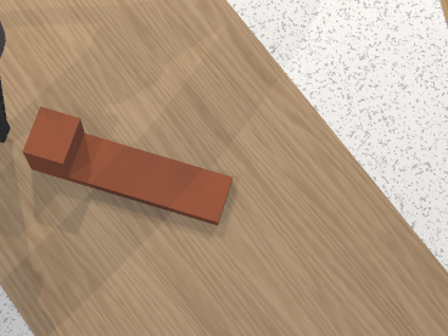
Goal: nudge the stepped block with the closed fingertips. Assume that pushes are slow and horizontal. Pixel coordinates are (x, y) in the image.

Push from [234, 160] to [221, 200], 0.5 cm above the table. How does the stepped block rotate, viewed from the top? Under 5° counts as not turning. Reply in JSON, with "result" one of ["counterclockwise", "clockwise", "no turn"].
{"result": "clockwise"}
